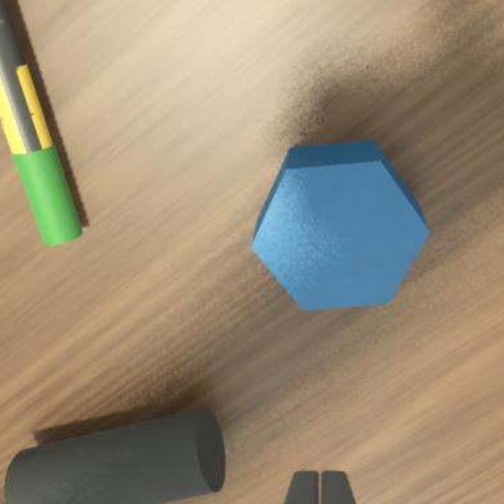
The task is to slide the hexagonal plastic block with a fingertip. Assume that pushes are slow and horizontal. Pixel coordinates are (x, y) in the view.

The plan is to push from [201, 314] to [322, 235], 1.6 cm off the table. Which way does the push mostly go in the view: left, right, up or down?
right

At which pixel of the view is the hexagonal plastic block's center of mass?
[339, 224]

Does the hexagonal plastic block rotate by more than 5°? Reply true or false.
false
